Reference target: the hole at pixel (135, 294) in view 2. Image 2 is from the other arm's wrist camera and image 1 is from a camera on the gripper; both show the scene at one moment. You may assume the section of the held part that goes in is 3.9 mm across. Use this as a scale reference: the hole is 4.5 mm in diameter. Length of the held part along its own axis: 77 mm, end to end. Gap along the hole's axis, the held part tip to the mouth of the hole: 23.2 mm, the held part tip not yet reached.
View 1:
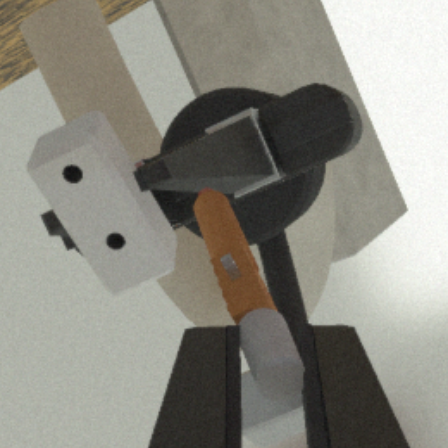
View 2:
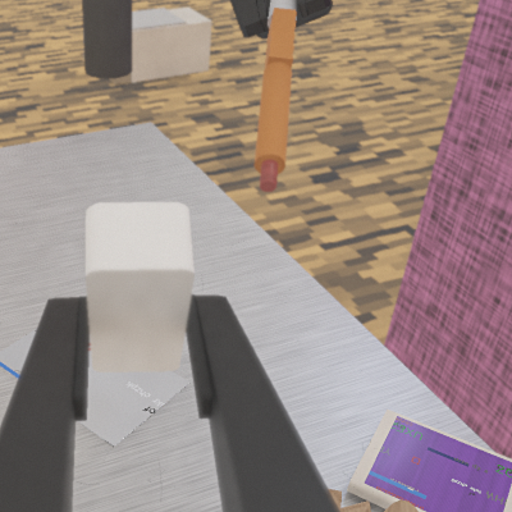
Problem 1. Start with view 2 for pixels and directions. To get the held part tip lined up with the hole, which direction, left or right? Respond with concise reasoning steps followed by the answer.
Tip at [267, 186], hole at [135, 294]
Gap along the axis ≈ 23.2 mm
Pushed straight in, it lands at [281, 270]
Its miss has a component of 147.5 px right
Scale that way ≈ 4.58 px/mm
Offset = 147.5 / 4.58 = 32.2 mm
Final answer: Left

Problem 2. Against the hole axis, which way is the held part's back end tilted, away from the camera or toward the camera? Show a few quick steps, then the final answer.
Tip at [267, 186]
50 mm back along its center line: [279, 50]
If it were straight, that would be at [244, 42]
The difference has a component of 10.5 px away from the camera
At about 2.99 px/mm, that's 10.5 / 2.99 = 3.5 mm
Its back end leans asin(3.5 / 50) = 4° that way, so its tip points toward the camera
Final answer: Away

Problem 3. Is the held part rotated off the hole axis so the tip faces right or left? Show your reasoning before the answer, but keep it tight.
Tip at [267, 186]
50 mm back along its center line: [279, 50]
If it were straight, that would be at [244, 42]
The difference has a component of 35.2 px right
At about 3.8 px/mm, that's 35.2 / 3.8 = 9.3 mm
Its back end leans asin(9.3 / 50) = 11° that way, so its tip points left
Final answer: Left

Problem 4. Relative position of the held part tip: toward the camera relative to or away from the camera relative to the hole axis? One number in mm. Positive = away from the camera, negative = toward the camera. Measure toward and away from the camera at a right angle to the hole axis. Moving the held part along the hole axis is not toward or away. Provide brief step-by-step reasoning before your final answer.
View 2: tip at [267, 186], hole at [135, 294]
View 1: tip at [207, 196], hole at [72, 174]
Let g be the gap along the axis, d the offset away from view 2's camera, and s the offset to the right in view 2
s ≈ 32.2 mm
In view 2 it looks 23.9 mm out along the axis: 0.86 g - 0.51 d + 0.06 s = 23.9
In view 1 it looks 27.7 mm across the axis (right is positive): -0.62 d + 0.78 s = 27.7
Solving: g = 23.1 mm, d = -4.2 mm
Final answer: -4.2
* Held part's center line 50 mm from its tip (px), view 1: [248, 297]
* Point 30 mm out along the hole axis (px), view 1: [52, 236]
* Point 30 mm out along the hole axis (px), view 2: [132, 190]
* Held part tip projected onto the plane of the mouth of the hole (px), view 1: [209, 150]
